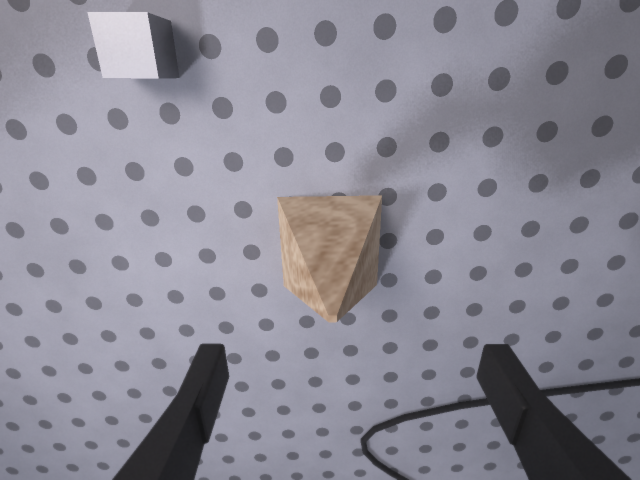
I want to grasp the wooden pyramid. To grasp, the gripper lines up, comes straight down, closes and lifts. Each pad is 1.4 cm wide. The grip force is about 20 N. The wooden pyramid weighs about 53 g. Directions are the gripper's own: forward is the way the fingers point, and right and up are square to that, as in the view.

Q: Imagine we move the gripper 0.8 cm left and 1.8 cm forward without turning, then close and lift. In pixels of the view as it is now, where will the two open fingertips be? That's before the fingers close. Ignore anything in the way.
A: (219, 327) and (441, 327)

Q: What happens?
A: The fingers miss it, and close on air.
